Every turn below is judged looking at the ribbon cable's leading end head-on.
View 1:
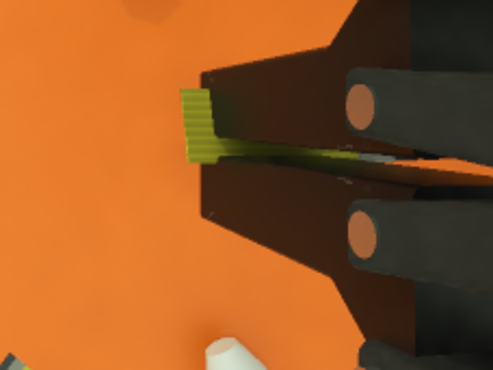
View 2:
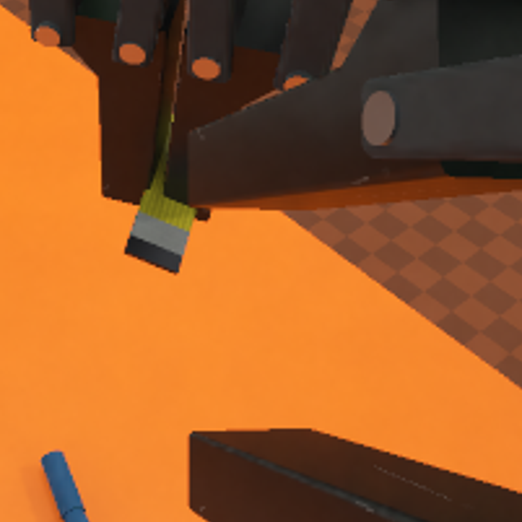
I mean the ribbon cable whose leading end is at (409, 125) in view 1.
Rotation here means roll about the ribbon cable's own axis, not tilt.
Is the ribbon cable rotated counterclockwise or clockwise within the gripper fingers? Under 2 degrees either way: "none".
Clockwise
